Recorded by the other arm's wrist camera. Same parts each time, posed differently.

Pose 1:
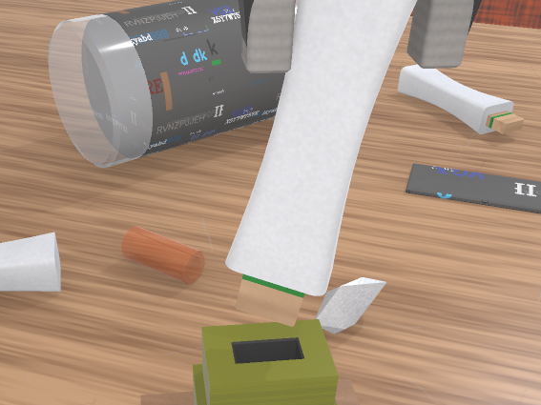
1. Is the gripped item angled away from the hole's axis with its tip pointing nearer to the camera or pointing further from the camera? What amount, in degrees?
Nearer, 1 degree
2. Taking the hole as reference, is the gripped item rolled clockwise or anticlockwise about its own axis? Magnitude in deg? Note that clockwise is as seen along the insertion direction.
Clockwise, 22 degrees
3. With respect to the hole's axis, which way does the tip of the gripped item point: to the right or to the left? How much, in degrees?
Left, 10 degrees

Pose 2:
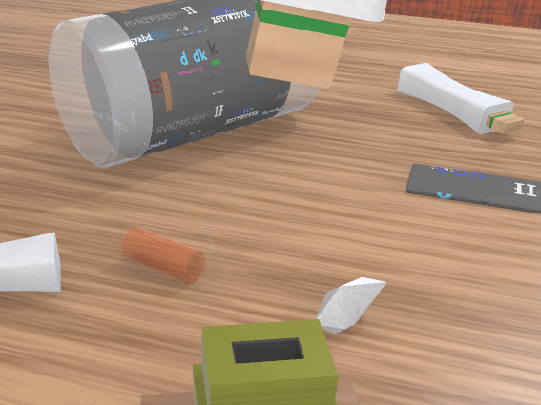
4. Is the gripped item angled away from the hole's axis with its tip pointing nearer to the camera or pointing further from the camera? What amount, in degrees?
Further, 2 degrees
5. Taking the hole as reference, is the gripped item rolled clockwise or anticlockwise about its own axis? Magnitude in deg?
Clockwise, 2 degrees
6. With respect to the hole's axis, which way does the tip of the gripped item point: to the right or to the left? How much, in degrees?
Left, 11 degrees
